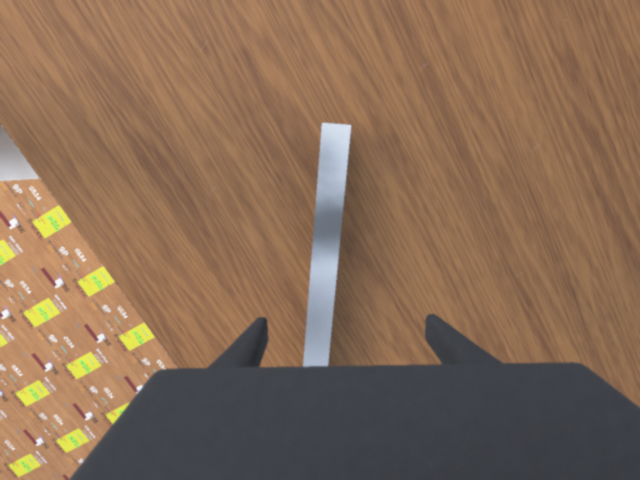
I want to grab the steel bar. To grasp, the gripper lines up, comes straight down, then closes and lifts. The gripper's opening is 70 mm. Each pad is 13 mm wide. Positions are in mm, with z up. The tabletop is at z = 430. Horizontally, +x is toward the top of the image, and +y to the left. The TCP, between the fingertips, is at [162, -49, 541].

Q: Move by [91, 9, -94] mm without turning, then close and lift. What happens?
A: It swings in the fingers, since they grip too far from its center of mass.
